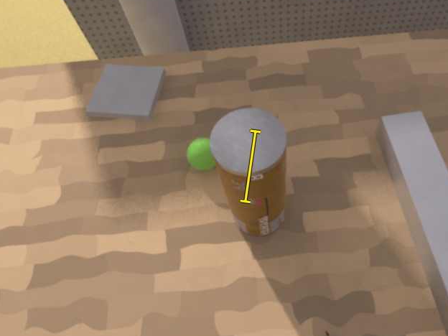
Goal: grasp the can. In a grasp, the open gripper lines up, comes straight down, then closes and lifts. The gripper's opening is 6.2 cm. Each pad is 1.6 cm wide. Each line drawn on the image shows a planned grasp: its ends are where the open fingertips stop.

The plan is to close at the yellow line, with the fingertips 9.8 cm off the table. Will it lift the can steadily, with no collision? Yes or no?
Yes
